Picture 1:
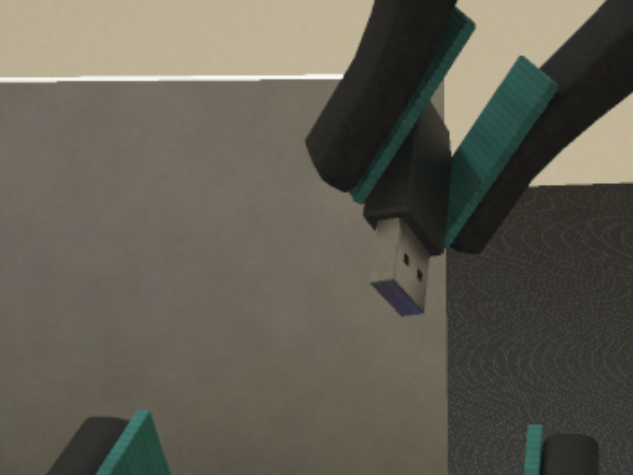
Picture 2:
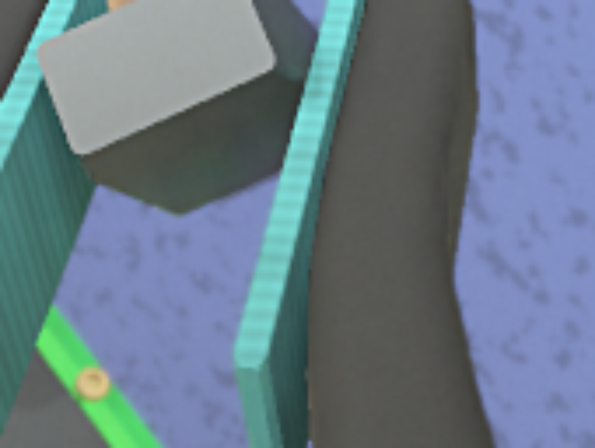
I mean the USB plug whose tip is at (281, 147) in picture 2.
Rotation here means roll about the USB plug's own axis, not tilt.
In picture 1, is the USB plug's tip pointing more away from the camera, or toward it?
Toward

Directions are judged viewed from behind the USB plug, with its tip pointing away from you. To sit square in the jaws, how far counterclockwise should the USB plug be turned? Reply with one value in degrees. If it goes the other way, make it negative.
-28
